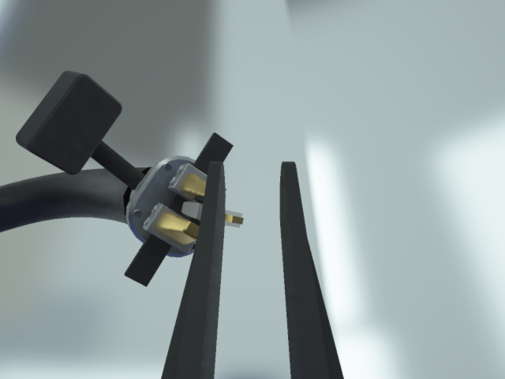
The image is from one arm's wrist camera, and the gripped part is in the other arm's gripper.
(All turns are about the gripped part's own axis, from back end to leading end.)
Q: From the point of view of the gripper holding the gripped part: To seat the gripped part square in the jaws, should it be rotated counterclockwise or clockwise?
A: Counterclockwise
